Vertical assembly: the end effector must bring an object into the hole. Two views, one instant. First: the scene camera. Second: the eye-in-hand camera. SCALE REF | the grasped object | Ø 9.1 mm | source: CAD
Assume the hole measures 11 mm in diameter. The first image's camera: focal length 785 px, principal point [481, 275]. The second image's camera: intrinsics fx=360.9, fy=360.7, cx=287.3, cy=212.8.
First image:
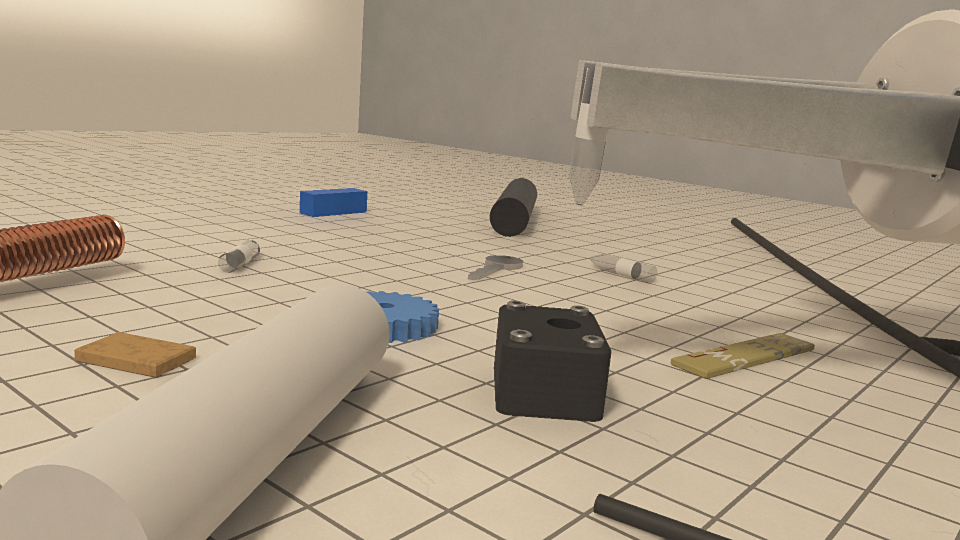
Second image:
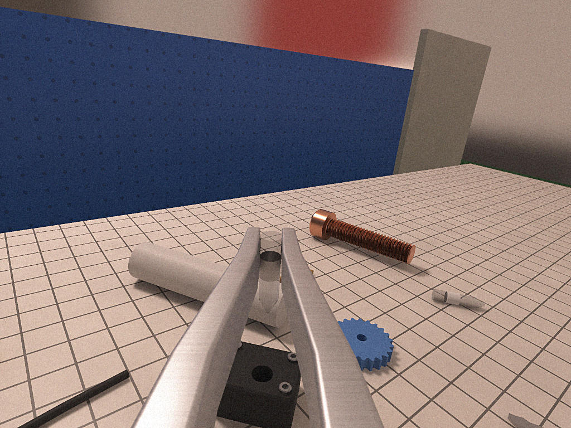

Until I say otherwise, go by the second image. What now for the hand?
Swing the object's upper end 3° away from the camera, pivoting on its tip. Then guide it straight in.

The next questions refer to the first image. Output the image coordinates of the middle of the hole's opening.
[564, 323]

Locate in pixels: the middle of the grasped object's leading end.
[579, 204]

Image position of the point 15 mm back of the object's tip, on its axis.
[587, 155]

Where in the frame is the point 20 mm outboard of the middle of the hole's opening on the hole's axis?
[571, 261]

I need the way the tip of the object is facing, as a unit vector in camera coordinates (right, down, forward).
[-0.14, 0.96, 0.26]

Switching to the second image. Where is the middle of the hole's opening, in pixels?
[262, 373]

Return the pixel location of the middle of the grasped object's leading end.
[268, 311]

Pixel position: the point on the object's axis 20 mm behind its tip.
[269, 275]

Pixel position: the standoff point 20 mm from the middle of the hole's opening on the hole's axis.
[265, 341]

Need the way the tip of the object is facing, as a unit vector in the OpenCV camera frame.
[-0.06, 0.91, 0.41]

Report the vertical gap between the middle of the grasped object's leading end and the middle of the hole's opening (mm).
37.8 mm

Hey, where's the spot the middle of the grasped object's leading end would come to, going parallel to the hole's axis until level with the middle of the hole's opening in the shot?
[262, 374]

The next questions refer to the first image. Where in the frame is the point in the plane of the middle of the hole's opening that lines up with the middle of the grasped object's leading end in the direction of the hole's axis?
[565, 323]

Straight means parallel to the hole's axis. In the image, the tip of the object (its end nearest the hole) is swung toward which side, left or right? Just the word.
left

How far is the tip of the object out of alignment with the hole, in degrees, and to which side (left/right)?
3 degrees, left
